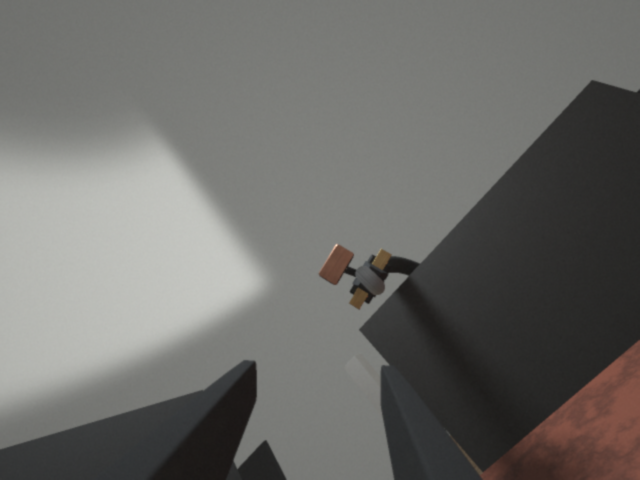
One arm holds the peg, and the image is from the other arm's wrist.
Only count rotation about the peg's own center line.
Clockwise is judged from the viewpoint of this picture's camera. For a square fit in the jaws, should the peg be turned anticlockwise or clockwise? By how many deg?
14° anticlockwise
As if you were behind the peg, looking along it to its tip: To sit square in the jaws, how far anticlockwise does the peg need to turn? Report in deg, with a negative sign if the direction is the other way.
-14
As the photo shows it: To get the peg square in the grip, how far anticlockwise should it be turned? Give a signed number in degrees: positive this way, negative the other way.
14
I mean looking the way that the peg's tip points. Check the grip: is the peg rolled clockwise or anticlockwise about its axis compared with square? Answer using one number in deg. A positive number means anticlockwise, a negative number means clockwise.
14
